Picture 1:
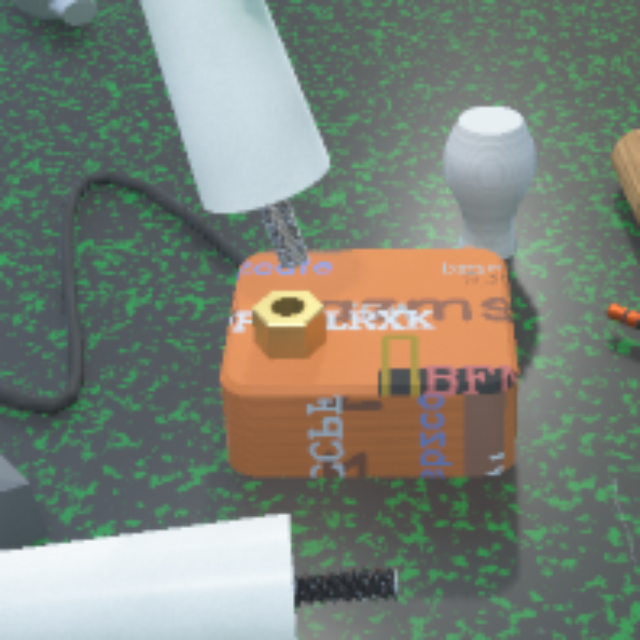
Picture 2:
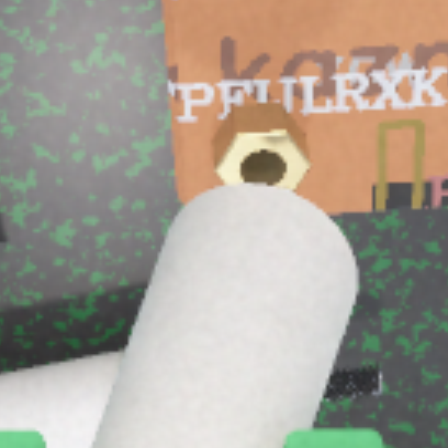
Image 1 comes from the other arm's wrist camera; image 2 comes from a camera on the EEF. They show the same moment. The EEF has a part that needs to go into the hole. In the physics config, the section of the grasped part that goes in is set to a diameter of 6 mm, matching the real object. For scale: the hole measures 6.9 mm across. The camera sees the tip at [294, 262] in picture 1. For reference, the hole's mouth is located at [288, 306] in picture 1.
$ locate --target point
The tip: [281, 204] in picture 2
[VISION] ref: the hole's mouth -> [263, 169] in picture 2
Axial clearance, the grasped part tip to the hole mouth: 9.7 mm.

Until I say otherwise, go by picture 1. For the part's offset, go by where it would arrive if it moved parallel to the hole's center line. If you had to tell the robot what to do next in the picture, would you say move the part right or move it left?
I'd say move it left.

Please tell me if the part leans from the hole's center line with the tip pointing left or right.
Right

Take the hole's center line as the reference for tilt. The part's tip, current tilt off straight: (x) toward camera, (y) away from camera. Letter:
x

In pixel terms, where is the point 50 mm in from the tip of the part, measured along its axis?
[206, 16]

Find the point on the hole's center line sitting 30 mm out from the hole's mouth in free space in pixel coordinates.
[278, 169]

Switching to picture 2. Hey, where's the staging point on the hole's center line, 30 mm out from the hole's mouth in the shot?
[284, 306]

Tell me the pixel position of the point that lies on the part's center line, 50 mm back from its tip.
[200, 437]

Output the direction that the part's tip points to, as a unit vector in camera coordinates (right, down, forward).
[0.32, -0.38, 0.87]

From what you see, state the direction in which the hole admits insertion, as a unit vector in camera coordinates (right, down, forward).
[0.04, -0.48, 0.88]

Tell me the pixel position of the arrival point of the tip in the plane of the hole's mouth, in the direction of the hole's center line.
[274, 164]

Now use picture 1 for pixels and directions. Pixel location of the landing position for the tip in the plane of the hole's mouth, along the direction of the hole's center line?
[297, 304]

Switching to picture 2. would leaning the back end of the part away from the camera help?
yes

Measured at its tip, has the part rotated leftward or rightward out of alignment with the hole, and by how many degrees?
Rightward, 14.8°

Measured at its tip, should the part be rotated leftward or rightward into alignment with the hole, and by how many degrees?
Leftward, 14.8°
